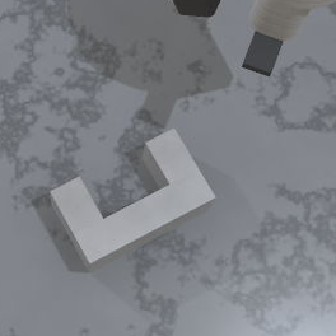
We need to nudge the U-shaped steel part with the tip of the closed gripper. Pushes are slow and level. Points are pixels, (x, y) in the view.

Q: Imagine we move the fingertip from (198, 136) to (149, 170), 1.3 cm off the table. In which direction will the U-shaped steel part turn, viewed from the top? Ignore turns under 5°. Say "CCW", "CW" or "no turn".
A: CCW

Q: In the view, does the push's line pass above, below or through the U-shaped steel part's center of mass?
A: Above it

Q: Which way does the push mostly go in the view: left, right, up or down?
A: left
